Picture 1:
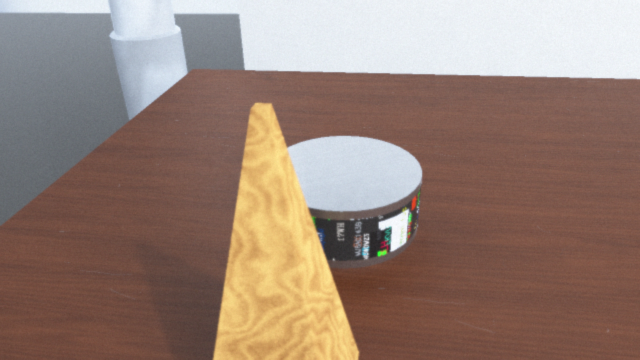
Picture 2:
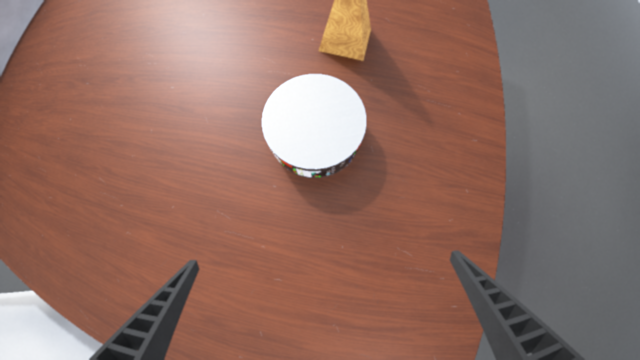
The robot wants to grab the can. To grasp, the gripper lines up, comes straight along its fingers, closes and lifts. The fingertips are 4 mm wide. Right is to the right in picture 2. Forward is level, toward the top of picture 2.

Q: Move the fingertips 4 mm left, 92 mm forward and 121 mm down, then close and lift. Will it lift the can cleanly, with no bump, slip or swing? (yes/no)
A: yes

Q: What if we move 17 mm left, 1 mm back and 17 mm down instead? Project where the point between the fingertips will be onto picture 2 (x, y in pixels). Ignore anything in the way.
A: (285, 263)

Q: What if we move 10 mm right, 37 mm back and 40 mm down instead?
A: (342, 326)

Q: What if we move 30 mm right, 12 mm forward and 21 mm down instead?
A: (391, 232)

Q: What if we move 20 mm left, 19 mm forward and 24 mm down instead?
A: (281, 218)

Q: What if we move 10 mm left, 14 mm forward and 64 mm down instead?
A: (307, 231)

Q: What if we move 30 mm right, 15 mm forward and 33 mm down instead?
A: (385, 226)

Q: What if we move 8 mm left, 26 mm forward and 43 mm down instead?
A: (309, 206)

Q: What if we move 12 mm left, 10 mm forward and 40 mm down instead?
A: (301, 237)
